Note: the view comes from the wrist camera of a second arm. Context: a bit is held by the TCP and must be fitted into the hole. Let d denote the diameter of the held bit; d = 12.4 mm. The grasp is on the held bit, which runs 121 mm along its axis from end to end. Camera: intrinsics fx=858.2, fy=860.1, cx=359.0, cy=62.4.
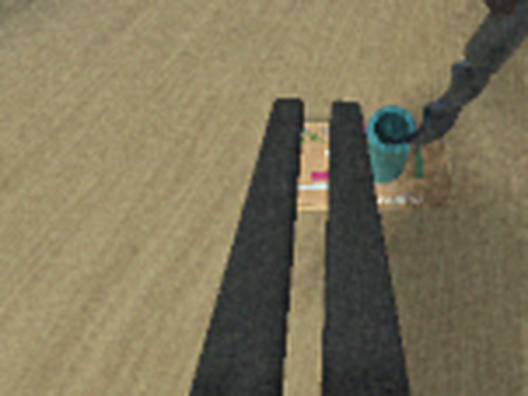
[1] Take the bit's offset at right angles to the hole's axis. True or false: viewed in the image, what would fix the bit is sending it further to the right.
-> False

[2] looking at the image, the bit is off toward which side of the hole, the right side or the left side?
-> the right side

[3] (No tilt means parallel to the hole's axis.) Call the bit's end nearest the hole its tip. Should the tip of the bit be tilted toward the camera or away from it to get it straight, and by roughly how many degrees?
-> Away from the camera, 7°

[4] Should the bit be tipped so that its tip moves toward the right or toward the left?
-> Its tip should move toward the right.

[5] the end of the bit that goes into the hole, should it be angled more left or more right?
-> right
